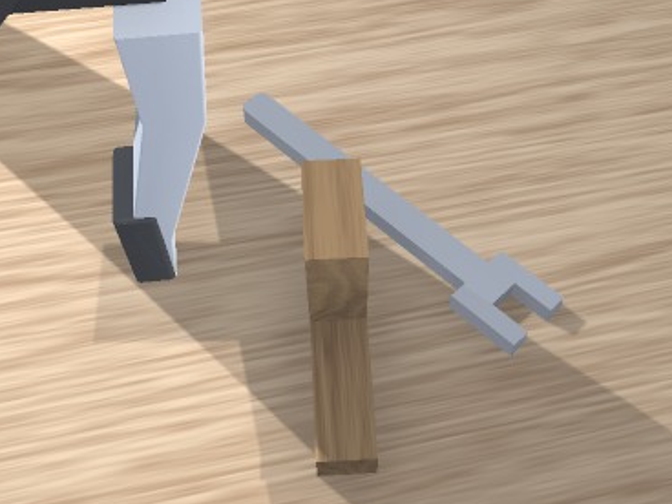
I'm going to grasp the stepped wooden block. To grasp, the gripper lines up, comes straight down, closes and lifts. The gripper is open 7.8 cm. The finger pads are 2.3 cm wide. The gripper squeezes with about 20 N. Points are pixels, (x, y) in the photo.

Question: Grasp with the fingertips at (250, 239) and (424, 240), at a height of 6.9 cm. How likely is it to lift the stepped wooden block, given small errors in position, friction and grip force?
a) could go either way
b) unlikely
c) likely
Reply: a
